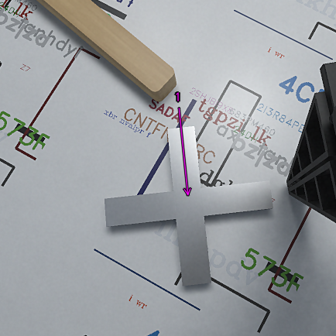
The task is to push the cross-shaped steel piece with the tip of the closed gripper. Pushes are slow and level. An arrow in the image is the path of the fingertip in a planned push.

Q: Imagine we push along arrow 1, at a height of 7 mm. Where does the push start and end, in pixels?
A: From (179, 107) to (187, 194)

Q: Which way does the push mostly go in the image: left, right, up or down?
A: down

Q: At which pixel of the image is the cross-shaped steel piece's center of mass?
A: (189, 204)

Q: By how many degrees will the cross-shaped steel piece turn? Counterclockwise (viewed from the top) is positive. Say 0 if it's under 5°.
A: 0
